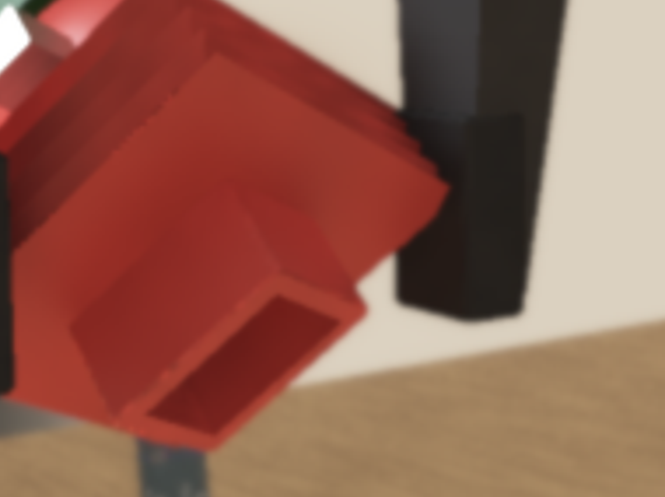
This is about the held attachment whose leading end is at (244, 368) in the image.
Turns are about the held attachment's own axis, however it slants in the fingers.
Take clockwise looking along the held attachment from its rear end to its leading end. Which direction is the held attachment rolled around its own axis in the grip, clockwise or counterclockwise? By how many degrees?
counterclockwise, 30°
